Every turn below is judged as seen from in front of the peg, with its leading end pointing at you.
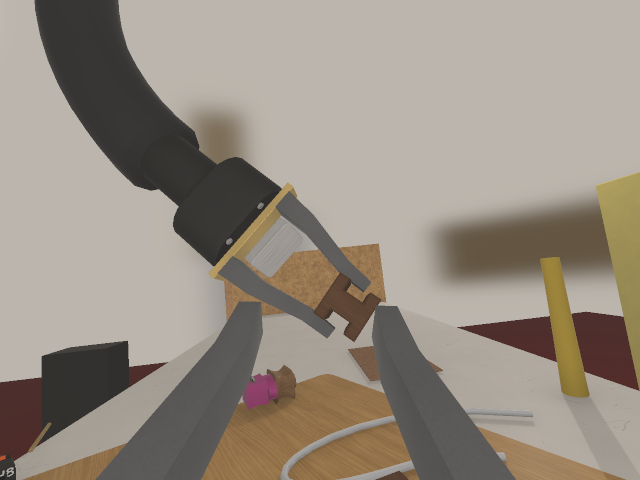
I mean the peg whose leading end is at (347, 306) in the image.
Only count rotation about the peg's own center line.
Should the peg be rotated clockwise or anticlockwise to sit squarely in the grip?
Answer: Clockwise

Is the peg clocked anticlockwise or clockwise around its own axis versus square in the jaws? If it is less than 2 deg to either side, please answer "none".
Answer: Anticlockwise
